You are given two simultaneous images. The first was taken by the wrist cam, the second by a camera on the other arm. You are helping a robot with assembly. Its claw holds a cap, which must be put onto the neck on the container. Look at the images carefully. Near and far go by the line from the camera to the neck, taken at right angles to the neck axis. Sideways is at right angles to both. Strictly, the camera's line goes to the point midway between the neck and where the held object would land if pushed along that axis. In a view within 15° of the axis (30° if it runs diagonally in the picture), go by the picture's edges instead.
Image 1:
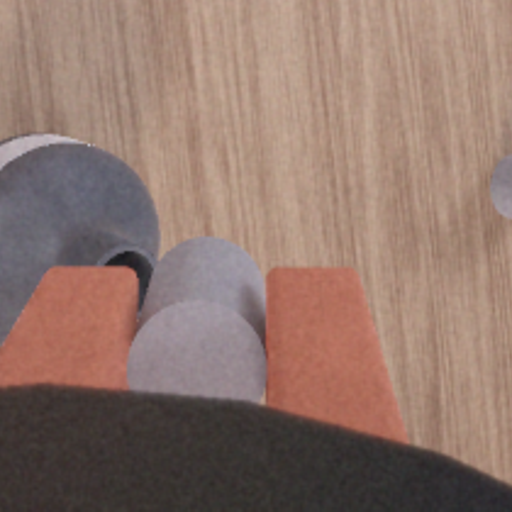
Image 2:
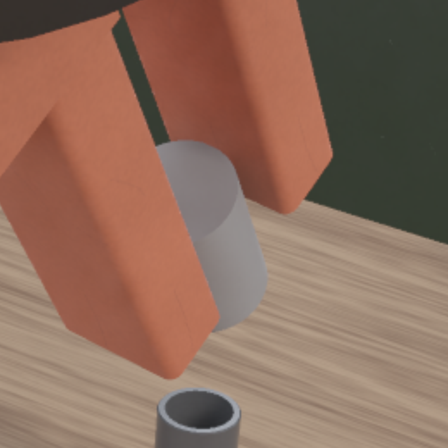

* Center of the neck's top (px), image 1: [125, 285]
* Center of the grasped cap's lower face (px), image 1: [206, 294]
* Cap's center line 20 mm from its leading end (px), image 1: [198, 356]
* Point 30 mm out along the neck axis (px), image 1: [222, 340]
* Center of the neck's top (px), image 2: [199, 409]
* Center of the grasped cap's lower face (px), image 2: [210, 283]
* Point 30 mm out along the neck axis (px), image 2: [214, 230]
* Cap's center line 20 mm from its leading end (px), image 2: [182, 208]
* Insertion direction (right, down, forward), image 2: [-0.07, 0.81, 0.58]
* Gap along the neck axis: 18.9 mm
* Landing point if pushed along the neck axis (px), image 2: [201, 392]
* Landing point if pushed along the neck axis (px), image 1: [148, 264]
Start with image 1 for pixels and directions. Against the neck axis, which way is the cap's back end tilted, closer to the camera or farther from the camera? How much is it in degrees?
Closer, 26°
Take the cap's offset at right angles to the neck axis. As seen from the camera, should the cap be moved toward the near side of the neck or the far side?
near
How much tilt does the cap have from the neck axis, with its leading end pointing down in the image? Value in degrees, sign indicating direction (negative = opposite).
-21
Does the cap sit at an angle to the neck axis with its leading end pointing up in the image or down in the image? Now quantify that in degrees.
Up, 21°
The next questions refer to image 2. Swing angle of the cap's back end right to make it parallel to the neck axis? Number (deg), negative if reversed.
+14
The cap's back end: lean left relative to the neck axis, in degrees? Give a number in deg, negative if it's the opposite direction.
+14
